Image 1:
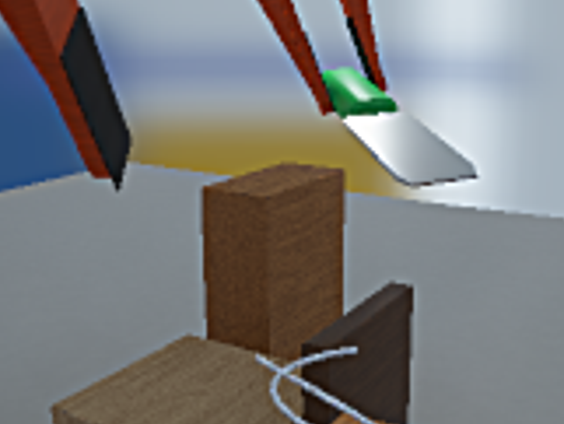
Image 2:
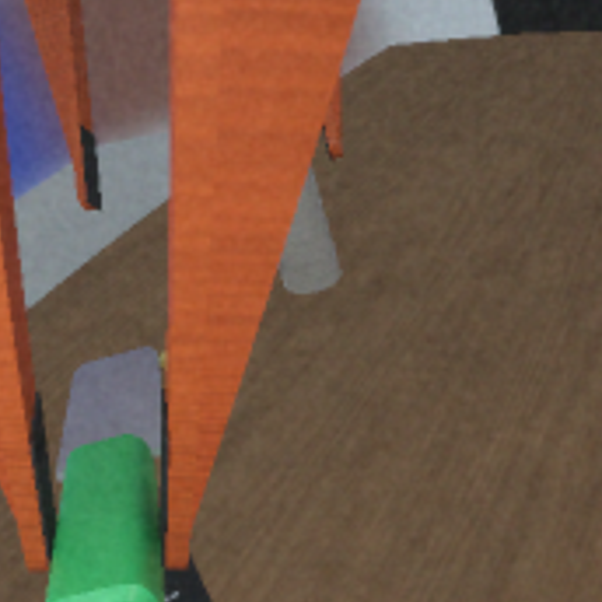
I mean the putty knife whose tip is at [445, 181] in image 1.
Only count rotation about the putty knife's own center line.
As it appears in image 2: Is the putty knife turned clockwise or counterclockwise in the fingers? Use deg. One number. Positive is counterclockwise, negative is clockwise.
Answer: 15

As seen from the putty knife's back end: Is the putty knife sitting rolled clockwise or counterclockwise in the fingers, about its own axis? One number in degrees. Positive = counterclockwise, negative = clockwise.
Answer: 15

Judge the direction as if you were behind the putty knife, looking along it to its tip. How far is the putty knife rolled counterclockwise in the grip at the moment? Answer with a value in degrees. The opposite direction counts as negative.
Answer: 15
